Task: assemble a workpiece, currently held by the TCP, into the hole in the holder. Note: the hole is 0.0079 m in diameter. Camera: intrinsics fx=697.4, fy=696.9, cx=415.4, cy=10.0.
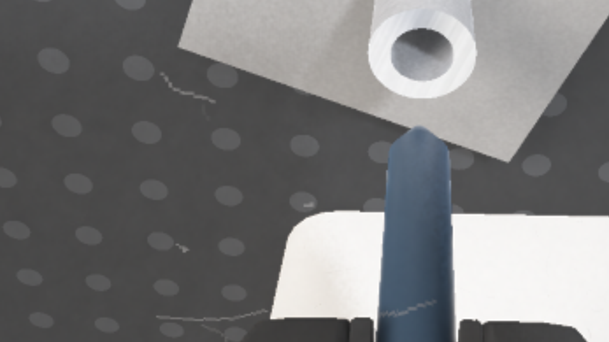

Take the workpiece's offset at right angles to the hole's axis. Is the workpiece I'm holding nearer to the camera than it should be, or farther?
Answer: It's farther than it should be.
